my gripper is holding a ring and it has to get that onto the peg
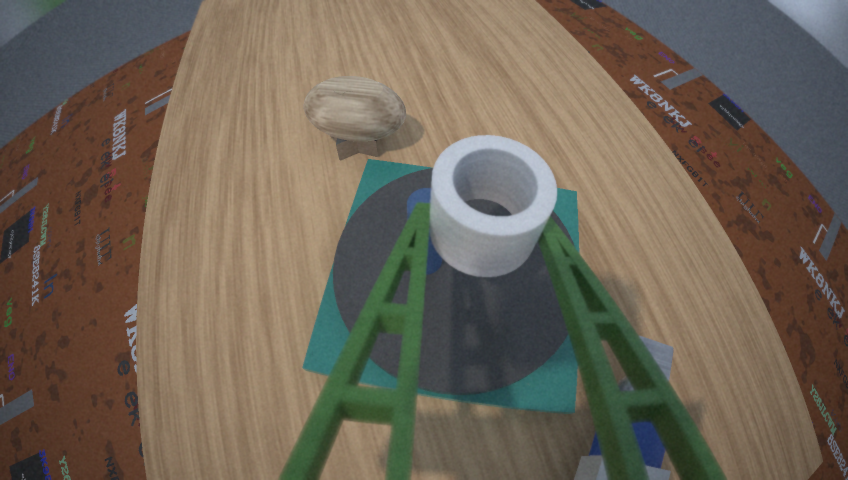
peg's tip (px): (427, 204)
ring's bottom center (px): (482, 228)
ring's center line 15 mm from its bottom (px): (491, 195)
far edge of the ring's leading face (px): (486, 186)
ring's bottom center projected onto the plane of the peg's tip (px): (481, 233)
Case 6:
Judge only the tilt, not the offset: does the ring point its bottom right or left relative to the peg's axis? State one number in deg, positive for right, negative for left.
-0.5
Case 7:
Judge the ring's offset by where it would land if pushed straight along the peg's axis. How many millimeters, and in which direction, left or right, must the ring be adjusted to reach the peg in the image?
16.3 mm, left
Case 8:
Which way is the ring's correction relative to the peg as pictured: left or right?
Left
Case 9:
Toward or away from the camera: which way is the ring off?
Toward the camera
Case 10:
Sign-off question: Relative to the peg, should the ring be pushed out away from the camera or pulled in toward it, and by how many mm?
Out away from the camera, 7.4 mm
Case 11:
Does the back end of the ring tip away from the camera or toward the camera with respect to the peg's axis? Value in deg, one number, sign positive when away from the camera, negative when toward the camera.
0.1
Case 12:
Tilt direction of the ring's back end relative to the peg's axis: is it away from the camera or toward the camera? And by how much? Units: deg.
0.1° away
